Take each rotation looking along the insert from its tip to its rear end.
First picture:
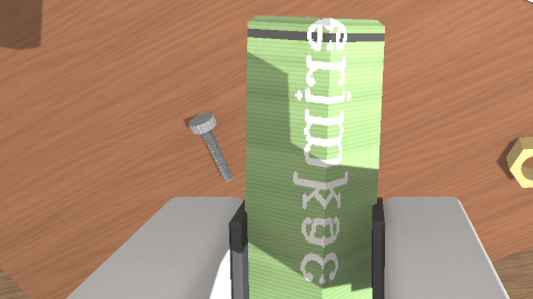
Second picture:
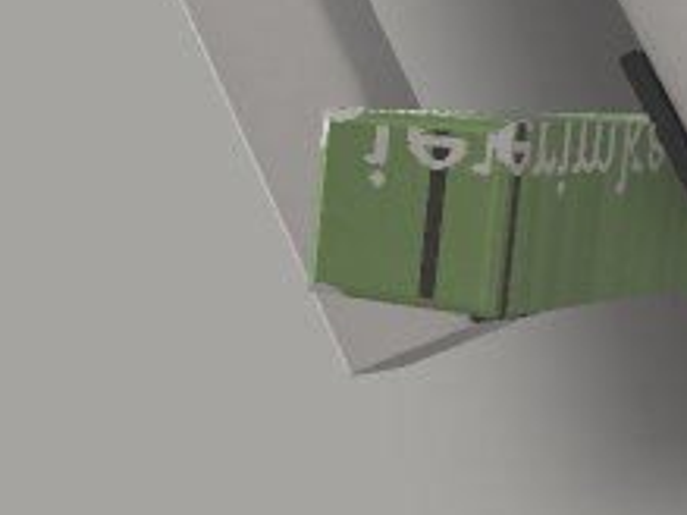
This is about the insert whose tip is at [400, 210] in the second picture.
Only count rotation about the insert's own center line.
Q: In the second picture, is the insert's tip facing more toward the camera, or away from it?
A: toward

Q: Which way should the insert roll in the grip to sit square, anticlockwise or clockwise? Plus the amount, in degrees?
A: 31° anticlockwise
